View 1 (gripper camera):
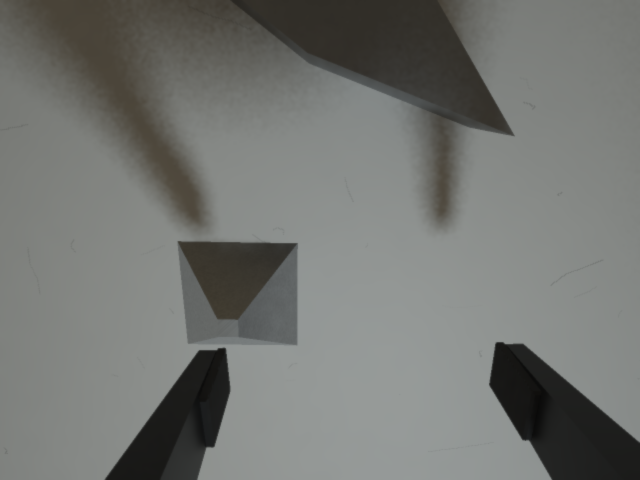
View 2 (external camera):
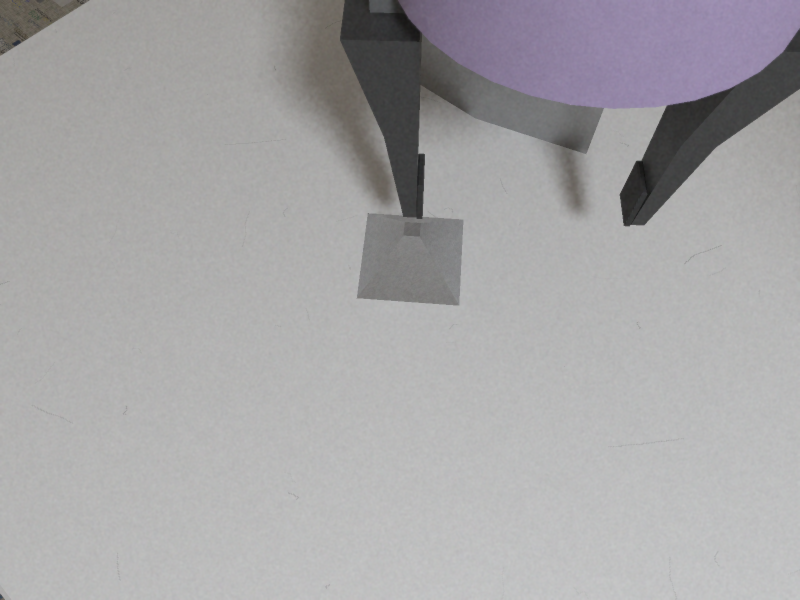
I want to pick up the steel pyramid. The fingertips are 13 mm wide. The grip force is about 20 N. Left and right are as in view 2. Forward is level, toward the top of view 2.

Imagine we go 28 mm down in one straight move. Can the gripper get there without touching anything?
No
